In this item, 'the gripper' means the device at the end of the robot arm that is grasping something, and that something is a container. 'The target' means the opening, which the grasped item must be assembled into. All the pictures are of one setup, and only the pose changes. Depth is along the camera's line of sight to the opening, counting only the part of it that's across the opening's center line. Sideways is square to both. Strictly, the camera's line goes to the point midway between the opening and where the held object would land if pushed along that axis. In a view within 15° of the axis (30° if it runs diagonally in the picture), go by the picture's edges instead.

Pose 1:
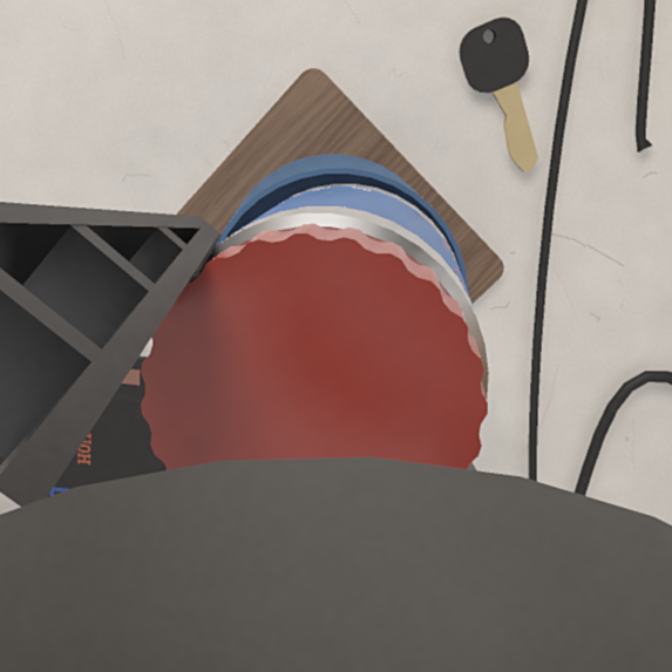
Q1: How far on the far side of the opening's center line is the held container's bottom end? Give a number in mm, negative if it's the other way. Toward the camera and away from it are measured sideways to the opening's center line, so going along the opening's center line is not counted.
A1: -2

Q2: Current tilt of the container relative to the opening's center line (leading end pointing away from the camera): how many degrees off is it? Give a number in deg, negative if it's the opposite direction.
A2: 2.9

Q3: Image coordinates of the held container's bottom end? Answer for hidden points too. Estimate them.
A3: (345, 302)

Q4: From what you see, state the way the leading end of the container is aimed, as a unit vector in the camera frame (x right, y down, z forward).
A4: [0.11, -0.33, 0.94]

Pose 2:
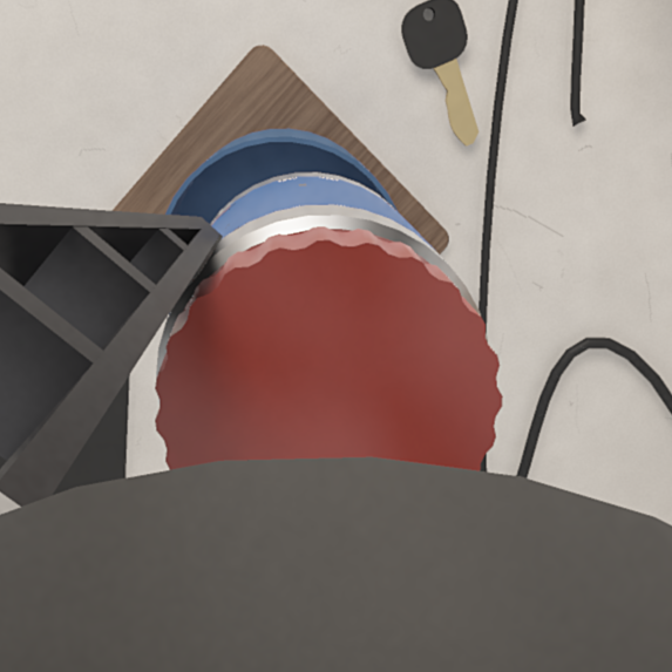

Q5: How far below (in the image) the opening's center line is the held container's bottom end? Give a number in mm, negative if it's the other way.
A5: 2

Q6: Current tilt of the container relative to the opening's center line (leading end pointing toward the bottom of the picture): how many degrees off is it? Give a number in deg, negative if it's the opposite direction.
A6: -0.8

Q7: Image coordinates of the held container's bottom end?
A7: (308, 291)

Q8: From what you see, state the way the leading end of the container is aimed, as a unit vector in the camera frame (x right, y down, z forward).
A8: [-0.07, -0.37, 0.92]

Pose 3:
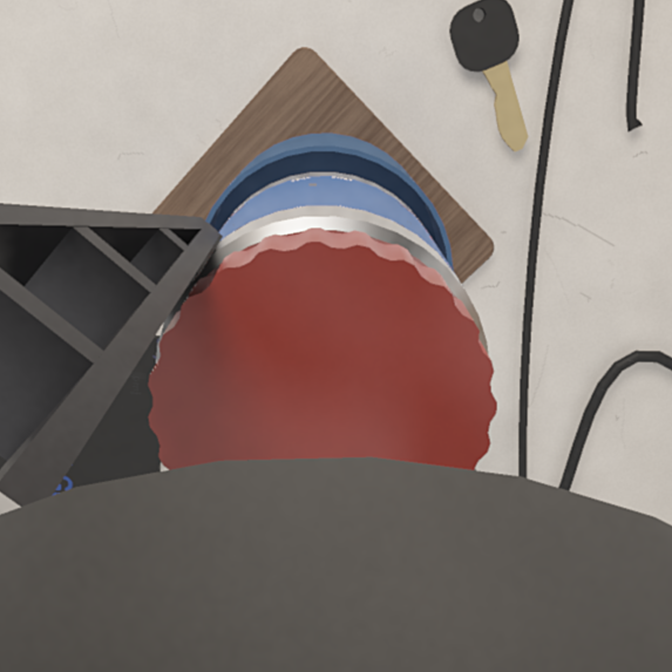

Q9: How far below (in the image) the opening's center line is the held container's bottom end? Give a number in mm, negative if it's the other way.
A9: 0

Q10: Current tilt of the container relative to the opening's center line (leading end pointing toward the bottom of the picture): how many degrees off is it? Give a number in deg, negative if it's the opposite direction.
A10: 0.0

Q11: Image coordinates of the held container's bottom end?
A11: (323, 290)

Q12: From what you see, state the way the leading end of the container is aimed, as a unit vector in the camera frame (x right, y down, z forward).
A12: [0.00, -0.38, 0.93]

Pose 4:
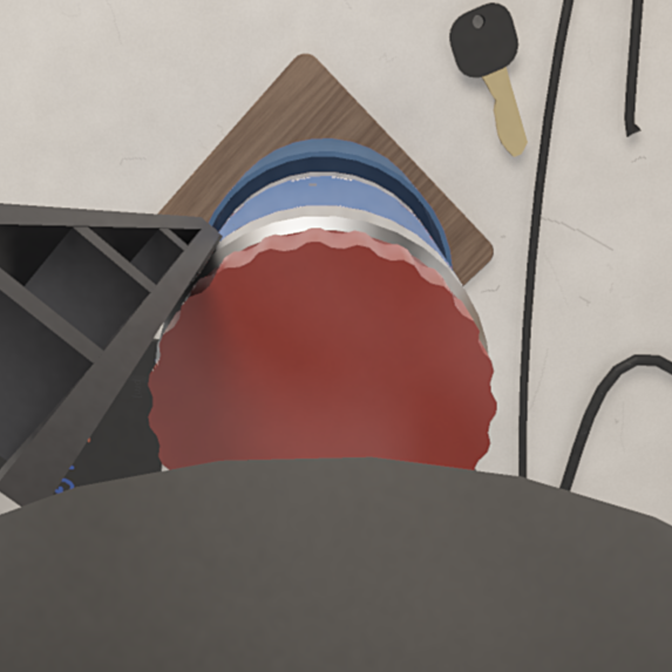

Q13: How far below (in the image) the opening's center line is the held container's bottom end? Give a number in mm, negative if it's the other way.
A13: -1

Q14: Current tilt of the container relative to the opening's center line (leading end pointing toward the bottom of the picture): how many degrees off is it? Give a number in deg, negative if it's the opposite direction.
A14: -0.3

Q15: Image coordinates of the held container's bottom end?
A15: (323, 290)

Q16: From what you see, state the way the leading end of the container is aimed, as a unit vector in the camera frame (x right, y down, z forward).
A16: [0.00, -0.38, 0.93]

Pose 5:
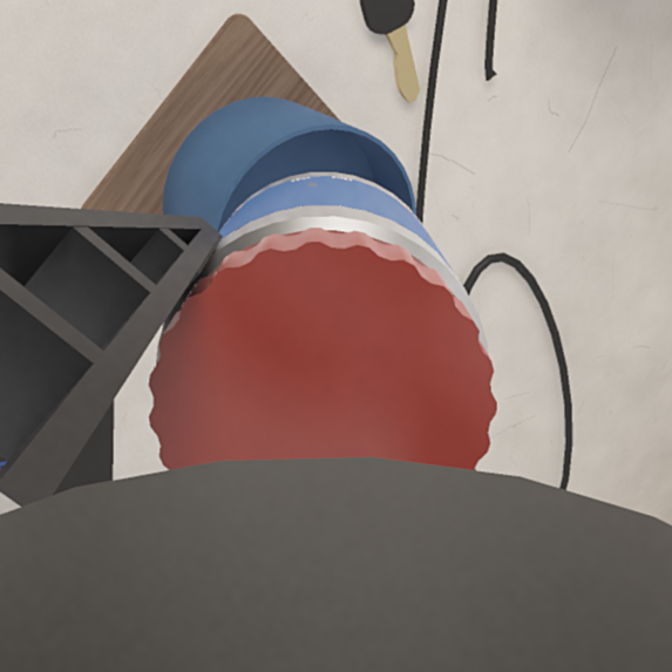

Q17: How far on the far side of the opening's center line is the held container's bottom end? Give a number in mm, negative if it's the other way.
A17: -15

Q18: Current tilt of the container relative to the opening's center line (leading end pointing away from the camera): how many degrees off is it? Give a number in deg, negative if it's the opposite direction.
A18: 27.5

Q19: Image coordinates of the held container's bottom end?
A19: (323, 290)

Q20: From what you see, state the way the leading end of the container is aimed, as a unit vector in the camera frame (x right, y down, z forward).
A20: [0.00, -0.38, 0.93]

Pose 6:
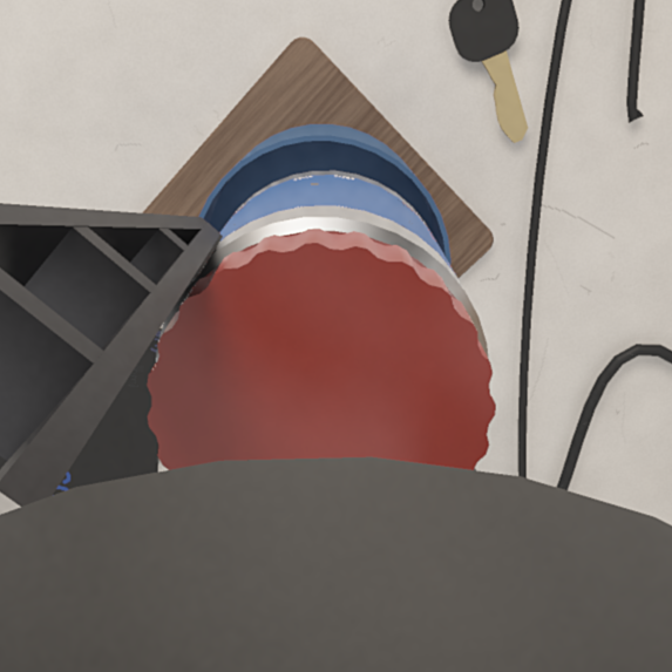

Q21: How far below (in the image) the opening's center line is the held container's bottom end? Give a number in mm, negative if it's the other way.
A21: 2

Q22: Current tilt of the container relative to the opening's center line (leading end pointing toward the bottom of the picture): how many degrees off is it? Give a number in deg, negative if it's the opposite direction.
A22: -0.2

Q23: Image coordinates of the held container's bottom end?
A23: (326, 289)

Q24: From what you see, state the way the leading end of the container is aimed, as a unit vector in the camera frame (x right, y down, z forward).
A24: [0.01, -0.39, 0.92]

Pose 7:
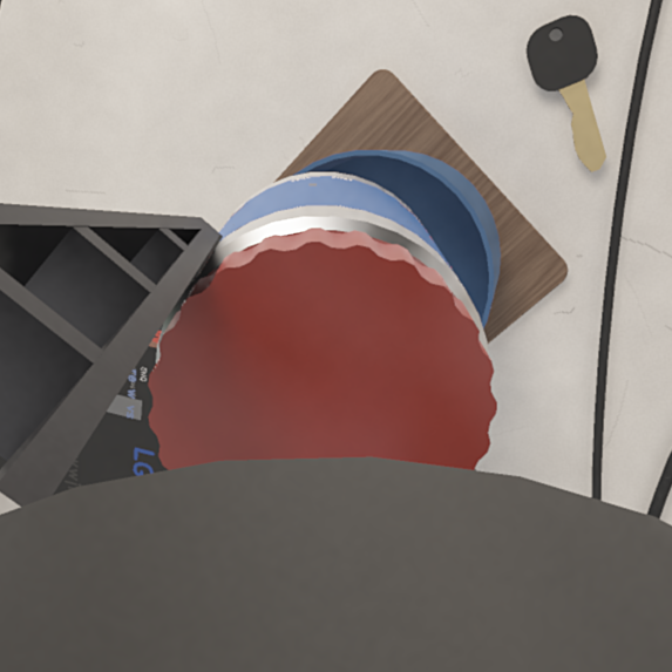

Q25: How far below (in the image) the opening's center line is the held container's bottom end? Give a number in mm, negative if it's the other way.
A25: 0

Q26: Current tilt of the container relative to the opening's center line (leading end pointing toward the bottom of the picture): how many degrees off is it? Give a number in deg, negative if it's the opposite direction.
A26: -5.4

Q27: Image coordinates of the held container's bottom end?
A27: (323, 290)

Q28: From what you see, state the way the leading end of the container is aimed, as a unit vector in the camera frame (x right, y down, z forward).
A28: [0.00, -0.38, 0.93]

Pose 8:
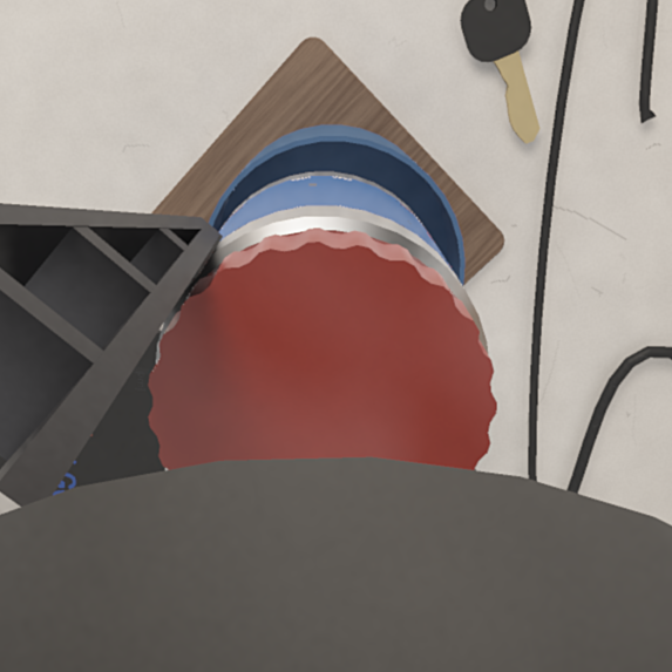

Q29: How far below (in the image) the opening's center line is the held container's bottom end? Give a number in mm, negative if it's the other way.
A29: 3

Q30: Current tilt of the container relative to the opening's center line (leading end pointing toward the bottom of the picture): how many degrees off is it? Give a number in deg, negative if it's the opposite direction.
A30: -0.1

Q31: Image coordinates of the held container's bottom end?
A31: (323, 290)

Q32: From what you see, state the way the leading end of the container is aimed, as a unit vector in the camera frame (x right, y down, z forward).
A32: [0.00, -0.38, 0.92]
